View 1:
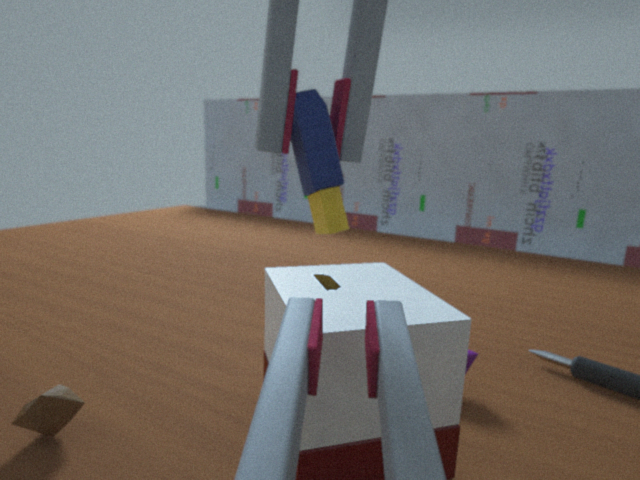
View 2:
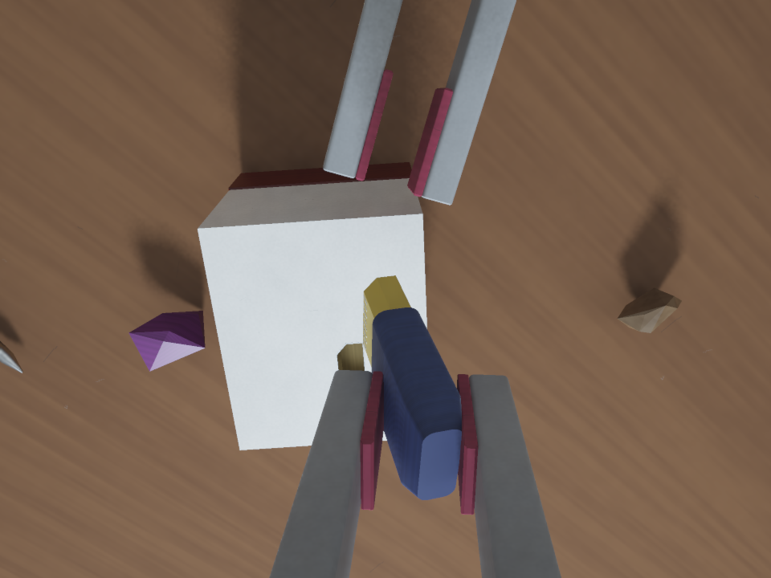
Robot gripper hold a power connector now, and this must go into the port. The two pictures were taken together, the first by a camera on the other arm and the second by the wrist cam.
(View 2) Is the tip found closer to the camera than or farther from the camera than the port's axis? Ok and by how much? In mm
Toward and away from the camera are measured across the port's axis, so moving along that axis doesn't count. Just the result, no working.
35.6 mm closer
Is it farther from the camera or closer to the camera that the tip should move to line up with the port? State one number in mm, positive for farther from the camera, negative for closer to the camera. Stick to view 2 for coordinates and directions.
35.6
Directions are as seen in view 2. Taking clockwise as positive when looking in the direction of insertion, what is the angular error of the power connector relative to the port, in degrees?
4°
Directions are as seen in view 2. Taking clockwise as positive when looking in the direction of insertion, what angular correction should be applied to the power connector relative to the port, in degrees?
-4°
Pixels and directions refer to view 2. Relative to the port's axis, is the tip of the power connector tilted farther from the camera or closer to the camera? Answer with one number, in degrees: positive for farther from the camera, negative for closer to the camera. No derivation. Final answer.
-11
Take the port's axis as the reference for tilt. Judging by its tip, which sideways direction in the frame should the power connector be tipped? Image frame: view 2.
Right
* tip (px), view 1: [332, 231]
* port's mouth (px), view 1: [327, 281]
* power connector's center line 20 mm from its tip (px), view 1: [319, 174]
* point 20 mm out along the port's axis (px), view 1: [328, 237]
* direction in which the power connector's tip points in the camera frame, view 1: [0.23, 0.97, 0.07]
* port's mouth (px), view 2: [352, 376]
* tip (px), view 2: [378, 315]
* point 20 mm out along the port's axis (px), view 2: [350, 414]
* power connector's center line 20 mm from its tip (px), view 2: [400, 370]
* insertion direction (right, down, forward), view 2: [-0.03, -0.40, 0.92]
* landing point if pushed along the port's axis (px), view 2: [376, 269]
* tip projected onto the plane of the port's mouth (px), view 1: [329, 312]
